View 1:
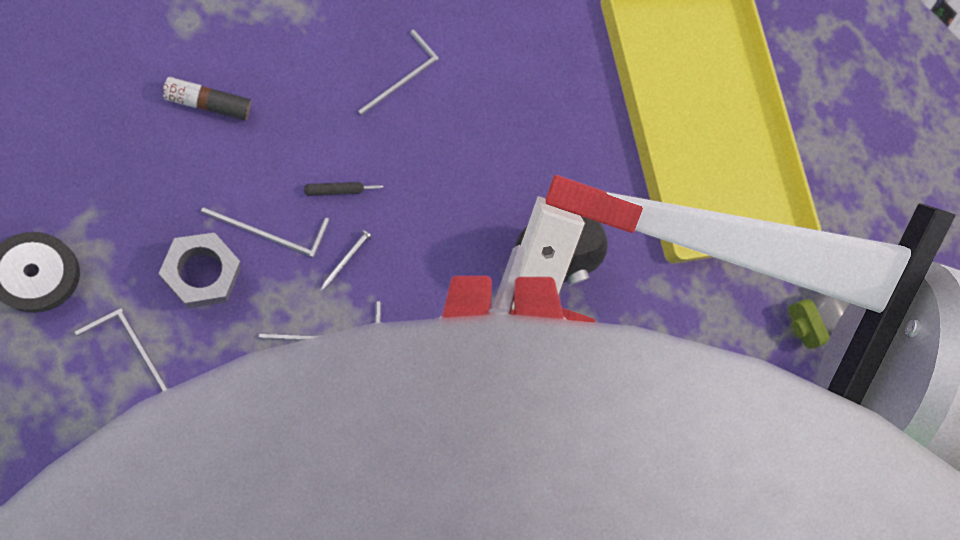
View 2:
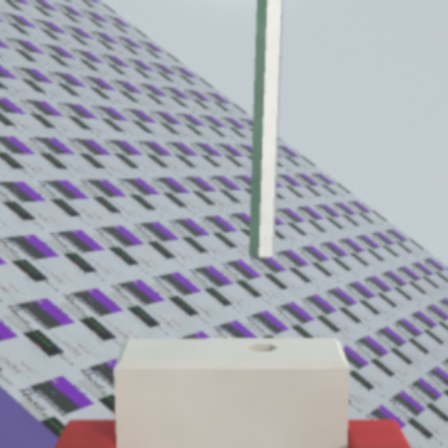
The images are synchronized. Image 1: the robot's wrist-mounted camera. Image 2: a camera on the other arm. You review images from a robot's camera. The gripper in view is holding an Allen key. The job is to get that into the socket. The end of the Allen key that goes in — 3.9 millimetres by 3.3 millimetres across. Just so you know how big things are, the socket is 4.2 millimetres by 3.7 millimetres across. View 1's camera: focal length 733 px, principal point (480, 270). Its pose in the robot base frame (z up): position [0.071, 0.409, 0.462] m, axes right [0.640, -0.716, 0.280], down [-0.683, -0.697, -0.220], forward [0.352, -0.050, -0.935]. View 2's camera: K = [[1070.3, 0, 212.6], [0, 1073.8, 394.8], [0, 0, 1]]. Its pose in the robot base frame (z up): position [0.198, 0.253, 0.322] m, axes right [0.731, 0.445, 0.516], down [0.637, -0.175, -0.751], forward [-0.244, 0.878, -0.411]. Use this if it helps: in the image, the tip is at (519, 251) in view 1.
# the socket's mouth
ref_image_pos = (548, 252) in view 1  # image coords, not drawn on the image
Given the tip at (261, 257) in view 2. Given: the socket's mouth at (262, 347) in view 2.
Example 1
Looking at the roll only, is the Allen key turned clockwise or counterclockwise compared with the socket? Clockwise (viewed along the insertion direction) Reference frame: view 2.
counterclockwise
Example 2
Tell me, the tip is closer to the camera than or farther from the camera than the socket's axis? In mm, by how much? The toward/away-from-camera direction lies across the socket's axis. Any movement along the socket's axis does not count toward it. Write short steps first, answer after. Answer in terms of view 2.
View 2: tip at (261, 257), socket at (262, 347)
View 1: tip at (519, 251), socket at (548, 252)
Let g be the gap along the axis, d the offset away from view 2's camera, and s the offset to the right in view 2
s ≈ -0.3 mm
In view 2 it looks 13.0 mm out along the axis: 0.96 g + 0.27 d = 13.0
In view 1 it looks -7.7 mm across the axis (right is positive): -0.82 d + 0.57 s = -7.7
Solving: g = 11.0 mm, d = 9.2 mm
Answer: farther, 9.2 mm
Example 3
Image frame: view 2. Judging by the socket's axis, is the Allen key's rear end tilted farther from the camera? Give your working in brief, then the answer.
If it were straight, the Allen key would be seen about 79° from end-on
It's seen about 84° from end-on
Its rear end leans 84 - 79 = 5° farther from the camera, so its tip points closer to the camera
Answer: yes
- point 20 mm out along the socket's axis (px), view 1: (552, 270)
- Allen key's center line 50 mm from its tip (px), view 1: (506, 293)
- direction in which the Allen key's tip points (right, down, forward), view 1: [0.10, -0.20, 0.97]
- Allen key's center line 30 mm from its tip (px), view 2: (268, 37)
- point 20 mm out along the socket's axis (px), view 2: (263, 202)
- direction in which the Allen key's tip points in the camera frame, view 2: [-0.02, 0.97, 0.23]
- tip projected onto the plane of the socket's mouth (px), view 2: (260, 330)
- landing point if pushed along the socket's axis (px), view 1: (518, 242)
